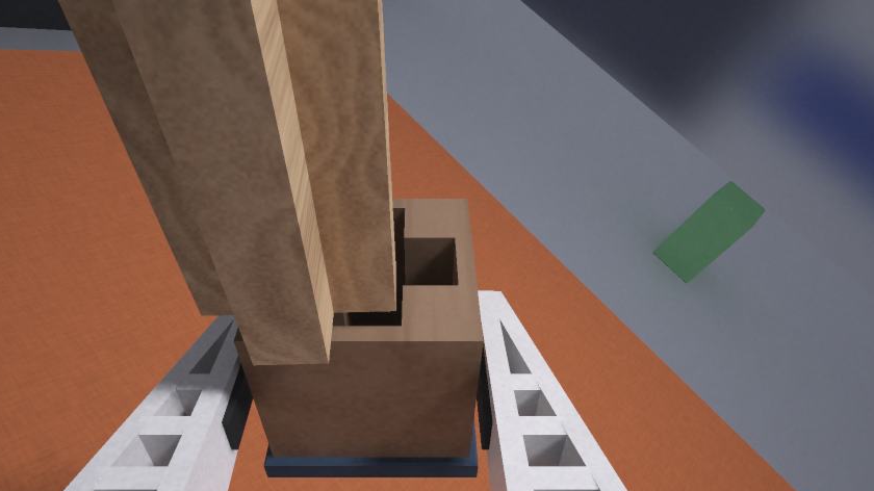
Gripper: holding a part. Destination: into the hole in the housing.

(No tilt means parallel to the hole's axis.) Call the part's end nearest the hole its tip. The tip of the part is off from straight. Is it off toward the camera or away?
away

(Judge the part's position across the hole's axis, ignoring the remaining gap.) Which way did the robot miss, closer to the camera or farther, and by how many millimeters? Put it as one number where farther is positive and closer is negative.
-8.5 mm

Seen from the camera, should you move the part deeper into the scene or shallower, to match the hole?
Deeper

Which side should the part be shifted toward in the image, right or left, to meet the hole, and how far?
Right, 10.0 mm
